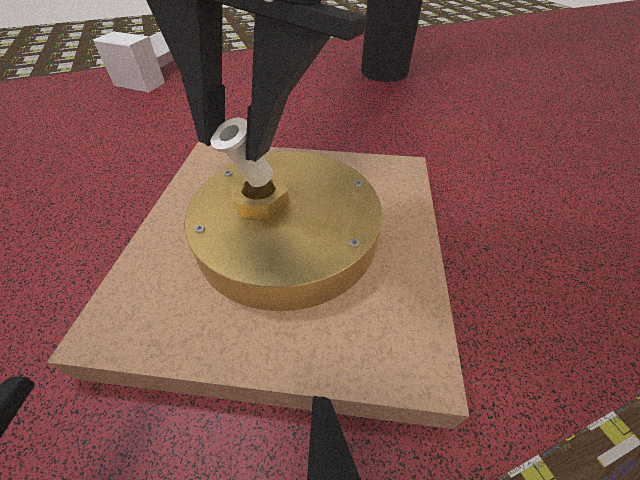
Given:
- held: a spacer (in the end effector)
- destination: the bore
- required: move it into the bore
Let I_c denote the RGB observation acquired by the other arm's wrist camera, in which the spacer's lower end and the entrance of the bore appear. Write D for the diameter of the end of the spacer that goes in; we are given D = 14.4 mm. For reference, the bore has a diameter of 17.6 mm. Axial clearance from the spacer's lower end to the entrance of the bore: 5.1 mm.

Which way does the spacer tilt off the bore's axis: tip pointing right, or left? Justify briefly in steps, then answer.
Tip at (260, 176)
30 mm back along its center line: (230, 135)
If it were straight, that would be at (252, 124)
The difference has a component of 23.2 px left
At about 2.19 px/mm, that's 23.2 / 2.19 = 10.6 mm
Its back end leans asin(10.6 / 30) = 21° that way, so its tip points right
So: Right
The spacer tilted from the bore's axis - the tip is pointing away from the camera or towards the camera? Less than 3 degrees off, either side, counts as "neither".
Away
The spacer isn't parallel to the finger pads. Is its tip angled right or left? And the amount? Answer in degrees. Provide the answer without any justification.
Right, 21 degrees
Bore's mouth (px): (258, 187)
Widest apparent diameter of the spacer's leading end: 27 px
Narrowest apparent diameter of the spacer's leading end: 18 px
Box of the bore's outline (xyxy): [242, 178, 274, 198]
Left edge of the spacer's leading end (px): (248, 181)
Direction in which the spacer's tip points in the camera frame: [0.31, 0.47, 0.82]
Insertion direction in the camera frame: [0.00, 0.67, 0.74]
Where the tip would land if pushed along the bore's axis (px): (262, 183)
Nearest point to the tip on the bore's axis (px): (257, 180)
